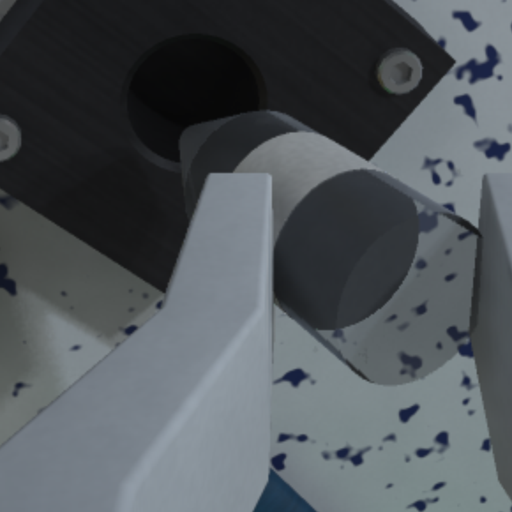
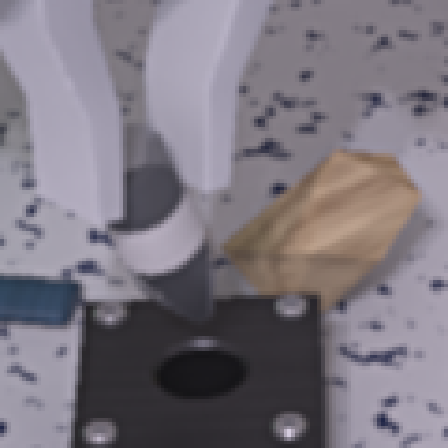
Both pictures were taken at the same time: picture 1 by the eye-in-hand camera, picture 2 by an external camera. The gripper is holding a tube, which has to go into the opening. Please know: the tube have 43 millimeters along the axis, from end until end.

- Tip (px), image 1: (195, 141)
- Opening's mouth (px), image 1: (194, 105)
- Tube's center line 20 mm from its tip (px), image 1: (281, 203)
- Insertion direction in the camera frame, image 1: [-0.18, -0.39, 0.90]
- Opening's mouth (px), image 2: (200, 369)
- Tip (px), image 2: (201, 313)
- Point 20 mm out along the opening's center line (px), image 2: (193, 280)
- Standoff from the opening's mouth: 12 mm
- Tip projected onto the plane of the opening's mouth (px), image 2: (205, 367)
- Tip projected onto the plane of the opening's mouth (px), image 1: (185, 105)
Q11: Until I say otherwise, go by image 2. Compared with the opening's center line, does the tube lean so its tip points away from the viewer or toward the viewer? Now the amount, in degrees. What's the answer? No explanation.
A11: 13 deg away
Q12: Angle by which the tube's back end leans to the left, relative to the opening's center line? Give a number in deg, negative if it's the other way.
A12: 15
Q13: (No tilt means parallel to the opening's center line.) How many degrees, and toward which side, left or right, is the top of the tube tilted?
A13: 15 degrees, left
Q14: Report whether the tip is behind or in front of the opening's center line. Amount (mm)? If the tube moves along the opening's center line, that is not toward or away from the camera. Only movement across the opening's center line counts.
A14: 1 mm behind
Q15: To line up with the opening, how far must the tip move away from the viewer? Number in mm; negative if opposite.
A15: -1
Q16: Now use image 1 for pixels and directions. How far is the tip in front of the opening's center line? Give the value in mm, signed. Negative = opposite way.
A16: 0
